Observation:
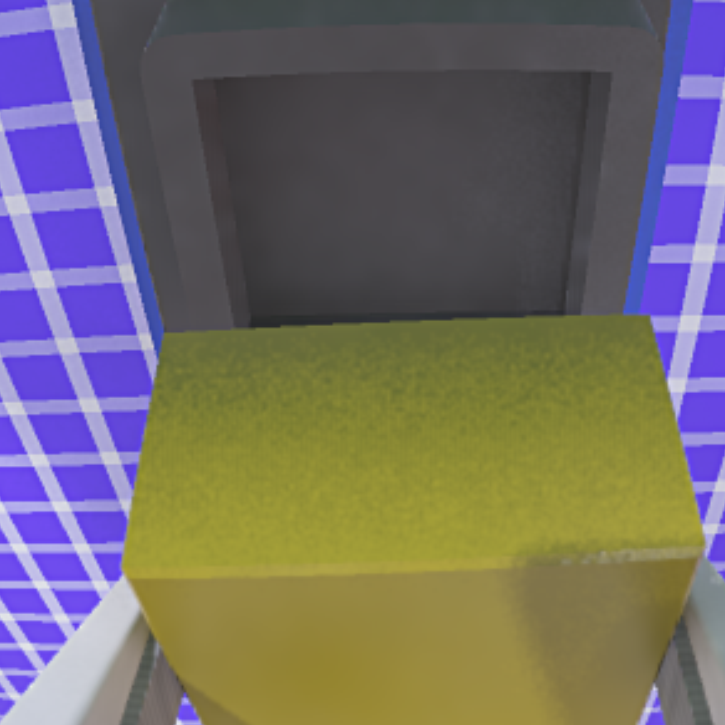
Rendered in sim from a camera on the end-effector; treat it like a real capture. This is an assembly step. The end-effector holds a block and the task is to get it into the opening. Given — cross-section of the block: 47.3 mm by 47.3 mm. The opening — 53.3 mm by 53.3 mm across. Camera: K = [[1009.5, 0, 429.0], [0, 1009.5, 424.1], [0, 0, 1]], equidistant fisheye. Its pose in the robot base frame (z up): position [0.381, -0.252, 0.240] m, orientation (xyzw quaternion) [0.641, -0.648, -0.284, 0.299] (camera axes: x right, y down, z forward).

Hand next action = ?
It's lined up and straight, so slide it straight in.
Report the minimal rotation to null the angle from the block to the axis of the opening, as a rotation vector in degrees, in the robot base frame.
[-1, 1, 0]
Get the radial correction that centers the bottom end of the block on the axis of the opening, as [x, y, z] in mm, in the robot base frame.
[1.0, 0.6, 0.0]
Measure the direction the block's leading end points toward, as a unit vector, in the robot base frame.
[0.02, 0.01, -1.00]
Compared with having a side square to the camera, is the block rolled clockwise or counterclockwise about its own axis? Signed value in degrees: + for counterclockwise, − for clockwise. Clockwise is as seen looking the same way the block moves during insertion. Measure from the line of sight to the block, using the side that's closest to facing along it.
0.8
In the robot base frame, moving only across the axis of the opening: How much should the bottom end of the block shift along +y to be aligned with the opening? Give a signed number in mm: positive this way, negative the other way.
0.6
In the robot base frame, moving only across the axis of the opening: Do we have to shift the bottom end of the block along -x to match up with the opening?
No
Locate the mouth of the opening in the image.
(405, 236)
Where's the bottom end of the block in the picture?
(413, 468)
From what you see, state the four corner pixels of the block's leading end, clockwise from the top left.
(172, 332), (641, 314), (592, 566), (247, 580)
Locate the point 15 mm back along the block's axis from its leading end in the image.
(417, 581)
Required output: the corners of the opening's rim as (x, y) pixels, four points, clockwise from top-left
(191, 79), (612, 71), (573, 365), (242, 371)
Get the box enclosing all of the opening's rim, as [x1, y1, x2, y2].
[191, 71, 612, 371]
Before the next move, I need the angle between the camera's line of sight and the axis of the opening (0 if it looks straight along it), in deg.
37.9
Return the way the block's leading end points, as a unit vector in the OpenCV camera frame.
[-0.03, -0.76, 0.65]
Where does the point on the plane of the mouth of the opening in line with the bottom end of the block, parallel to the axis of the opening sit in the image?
(409, 241)
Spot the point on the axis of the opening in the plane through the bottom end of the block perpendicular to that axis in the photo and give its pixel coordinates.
(407, 462)
